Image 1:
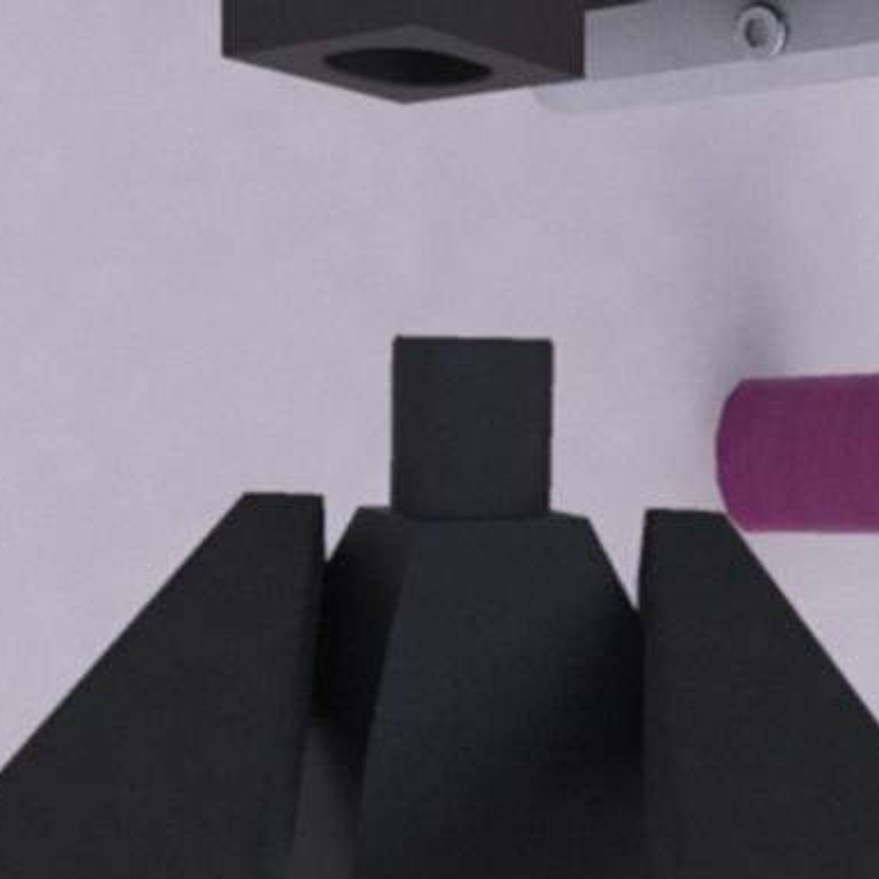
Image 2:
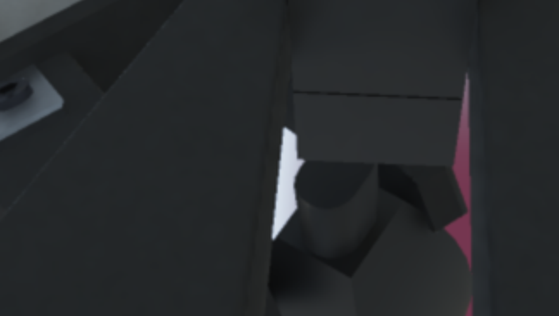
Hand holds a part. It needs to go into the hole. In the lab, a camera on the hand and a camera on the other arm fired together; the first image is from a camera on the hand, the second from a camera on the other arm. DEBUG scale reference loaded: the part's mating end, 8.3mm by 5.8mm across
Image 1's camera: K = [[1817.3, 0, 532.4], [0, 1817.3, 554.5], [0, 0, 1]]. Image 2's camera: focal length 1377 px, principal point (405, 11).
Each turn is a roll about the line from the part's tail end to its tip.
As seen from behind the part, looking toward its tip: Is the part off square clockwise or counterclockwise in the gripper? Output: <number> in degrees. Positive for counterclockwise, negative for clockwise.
-25
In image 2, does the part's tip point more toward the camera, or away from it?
Toward
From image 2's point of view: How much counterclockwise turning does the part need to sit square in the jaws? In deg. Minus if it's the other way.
-25
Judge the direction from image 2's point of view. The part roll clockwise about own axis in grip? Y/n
No
